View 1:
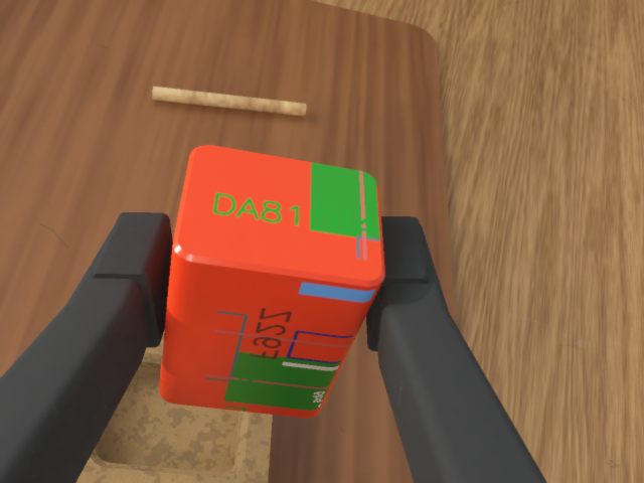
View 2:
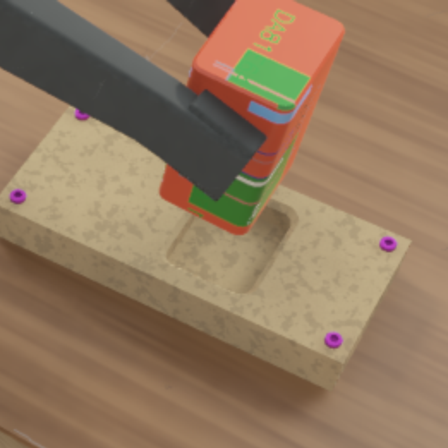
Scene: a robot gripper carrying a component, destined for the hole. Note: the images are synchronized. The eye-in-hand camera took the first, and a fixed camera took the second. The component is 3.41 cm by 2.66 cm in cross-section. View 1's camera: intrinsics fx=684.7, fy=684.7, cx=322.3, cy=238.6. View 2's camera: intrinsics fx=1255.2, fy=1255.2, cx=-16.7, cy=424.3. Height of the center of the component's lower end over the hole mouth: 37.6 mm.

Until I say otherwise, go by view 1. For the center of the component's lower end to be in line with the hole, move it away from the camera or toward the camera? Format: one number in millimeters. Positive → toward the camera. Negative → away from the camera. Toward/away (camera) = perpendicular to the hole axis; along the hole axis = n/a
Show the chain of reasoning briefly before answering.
View 1: leading end at (245, 356), hole at (173, 411)
View 2: leading end at (226, 177), hole at (230, 234)
Let g be the gap along the axis, d the offset away from view 1's camera, and s the offset to the right in view 1
s ≈ 13.6 mm
In view 1 it looks 13.0 mm out along the axis: 0.38 g + 0.92 d - 0.09 s = 13.0
In view 2 it looks 14.8 mm out along the axis: 0.65 g - 0.26 d - 0.71 s = 14.8
Solving: g = 37.6 mm, d = -0.1 mm
Final answer: -0.1
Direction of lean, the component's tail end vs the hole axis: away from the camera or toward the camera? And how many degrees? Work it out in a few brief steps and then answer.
If it were straight, the component would be seen about 28° from end-on
It's seen about 32° from end-on
Its tail end leans 32 - 28 = 4° away from the camera, so its leading end points toward the camera
Final answer: 4 deg away
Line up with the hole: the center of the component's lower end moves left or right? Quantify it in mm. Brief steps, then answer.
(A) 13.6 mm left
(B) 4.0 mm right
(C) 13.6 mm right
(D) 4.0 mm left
Leading end at (245, 356), hole at (173, 411)
Gap along the axis ≈ 37.6 mm
Pushed straight in, it lands at (225, 421)
Its miss has a component of 52.8 px right
Scale that way ≈ 3.87 px/mm
Offset = 52.8 / 3.87 = 13.6 mm
Final answer: A
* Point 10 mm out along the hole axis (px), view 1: (176, 396)
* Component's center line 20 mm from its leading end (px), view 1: (259, 304)
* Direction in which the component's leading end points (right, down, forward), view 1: [-0.22, 0.64, 0.73]
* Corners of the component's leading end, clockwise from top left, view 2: (211, 119), (293, 158), (241, 238), (157, 196)
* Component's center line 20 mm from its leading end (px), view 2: (243, 125)
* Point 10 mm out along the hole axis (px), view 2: (235, 212)
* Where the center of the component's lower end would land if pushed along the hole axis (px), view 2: (206, 264)
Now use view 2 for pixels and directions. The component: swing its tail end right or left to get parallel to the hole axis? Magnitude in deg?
4 deg left
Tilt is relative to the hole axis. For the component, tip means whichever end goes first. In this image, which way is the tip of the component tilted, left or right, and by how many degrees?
Left, 4 degrees
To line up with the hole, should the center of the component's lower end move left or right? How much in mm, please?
4.8 mm right
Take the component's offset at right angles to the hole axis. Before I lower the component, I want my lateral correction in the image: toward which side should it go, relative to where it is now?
The right.
